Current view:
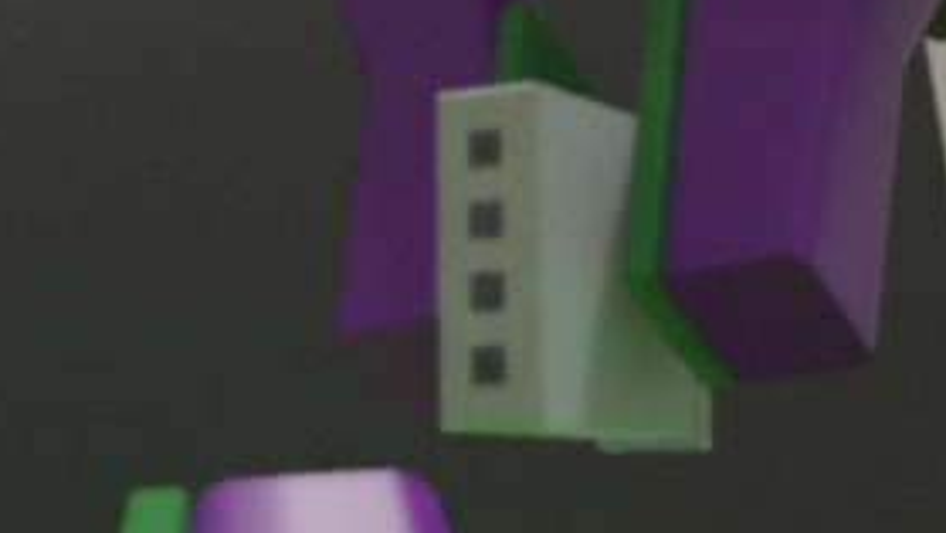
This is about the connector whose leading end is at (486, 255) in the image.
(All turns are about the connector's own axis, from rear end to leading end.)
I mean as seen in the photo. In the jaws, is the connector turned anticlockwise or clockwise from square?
Clockwise
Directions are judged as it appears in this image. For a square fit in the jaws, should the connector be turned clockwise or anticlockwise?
Anticlockwise
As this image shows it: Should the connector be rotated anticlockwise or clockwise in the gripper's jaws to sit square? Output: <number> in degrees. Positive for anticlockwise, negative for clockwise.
6
